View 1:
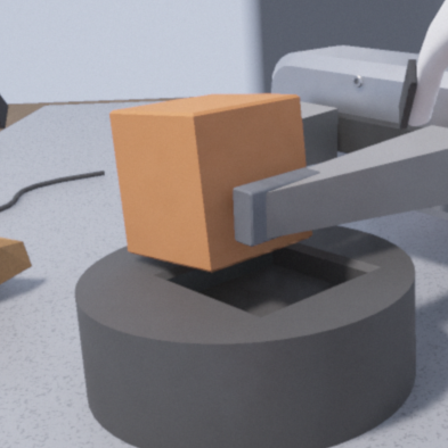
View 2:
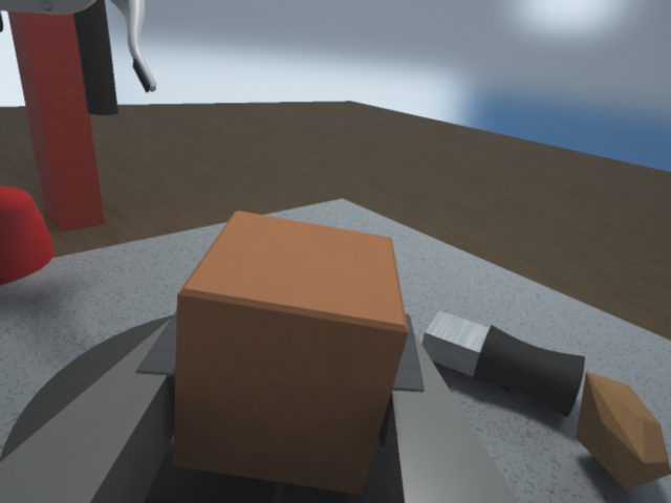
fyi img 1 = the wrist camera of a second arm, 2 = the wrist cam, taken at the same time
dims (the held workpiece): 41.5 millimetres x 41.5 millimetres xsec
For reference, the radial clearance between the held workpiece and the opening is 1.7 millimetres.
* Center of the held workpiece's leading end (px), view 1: (220, 245)
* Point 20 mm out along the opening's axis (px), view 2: (200, 356)
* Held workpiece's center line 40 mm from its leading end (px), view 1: (206, 121)
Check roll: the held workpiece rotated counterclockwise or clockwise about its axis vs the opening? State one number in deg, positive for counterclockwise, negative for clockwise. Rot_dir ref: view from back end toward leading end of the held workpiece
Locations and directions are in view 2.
1
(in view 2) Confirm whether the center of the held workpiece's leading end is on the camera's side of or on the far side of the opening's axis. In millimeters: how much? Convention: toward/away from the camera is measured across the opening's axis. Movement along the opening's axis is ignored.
Camera's side, 4.0 mm
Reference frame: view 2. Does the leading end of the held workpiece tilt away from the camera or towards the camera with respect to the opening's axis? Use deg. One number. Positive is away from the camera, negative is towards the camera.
1
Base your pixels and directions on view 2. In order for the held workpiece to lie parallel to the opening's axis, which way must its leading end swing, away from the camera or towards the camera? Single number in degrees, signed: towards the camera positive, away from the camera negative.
1
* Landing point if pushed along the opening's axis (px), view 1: (221, 257)
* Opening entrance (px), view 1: (267, 271)
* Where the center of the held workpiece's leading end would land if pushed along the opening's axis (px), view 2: (281, 423)
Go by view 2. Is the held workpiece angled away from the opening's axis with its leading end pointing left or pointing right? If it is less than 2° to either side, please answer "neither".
Left
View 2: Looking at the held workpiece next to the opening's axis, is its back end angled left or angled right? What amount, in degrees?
Right, 4°
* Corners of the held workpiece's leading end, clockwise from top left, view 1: (132, 253), (227, 224), (308, 238), (211, 272)
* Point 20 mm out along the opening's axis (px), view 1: (263, 207)
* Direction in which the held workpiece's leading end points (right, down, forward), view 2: [-0.17, 0.89, 0.43]
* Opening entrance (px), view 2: (202, 417)
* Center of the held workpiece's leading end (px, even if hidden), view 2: (281, 412)
